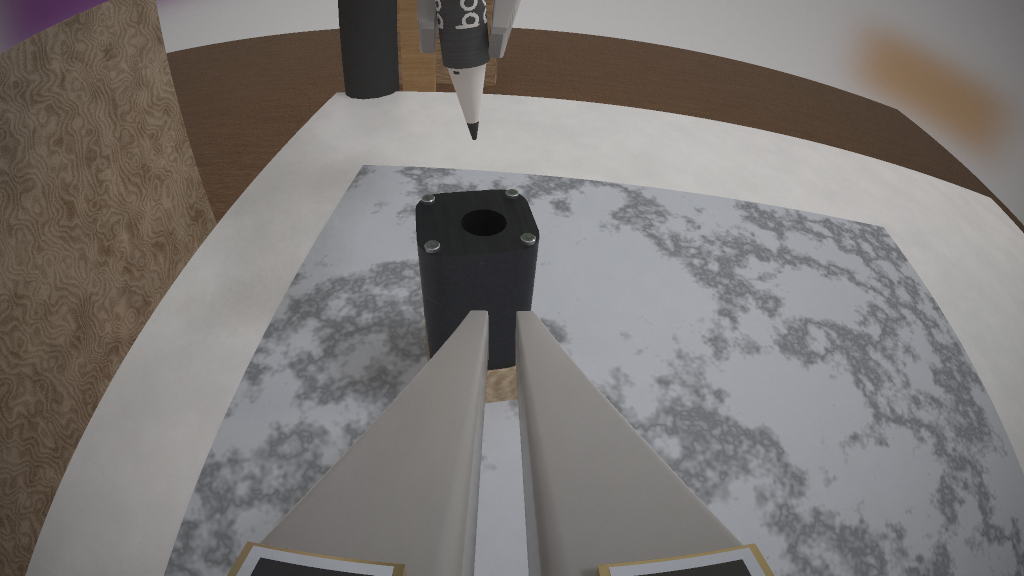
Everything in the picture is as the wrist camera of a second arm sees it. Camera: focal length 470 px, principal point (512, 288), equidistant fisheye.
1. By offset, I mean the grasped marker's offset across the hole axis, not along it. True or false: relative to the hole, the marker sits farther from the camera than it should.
True

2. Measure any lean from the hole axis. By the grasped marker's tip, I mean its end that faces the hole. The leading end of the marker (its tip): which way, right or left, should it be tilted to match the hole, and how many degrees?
Left, 6°

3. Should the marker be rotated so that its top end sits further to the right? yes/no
yes

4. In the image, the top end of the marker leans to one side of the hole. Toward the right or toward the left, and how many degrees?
Toward the left, 6°

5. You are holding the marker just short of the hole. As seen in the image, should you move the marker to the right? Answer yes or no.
Yes

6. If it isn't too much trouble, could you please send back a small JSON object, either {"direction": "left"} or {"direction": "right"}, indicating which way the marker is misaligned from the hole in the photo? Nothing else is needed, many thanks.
{"direction": "left"}

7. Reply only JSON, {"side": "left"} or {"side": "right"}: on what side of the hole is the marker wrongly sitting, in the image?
{"side": "left"}

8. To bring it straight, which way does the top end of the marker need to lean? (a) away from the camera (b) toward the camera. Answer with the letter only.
a

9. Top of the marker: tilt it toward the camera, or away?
Away
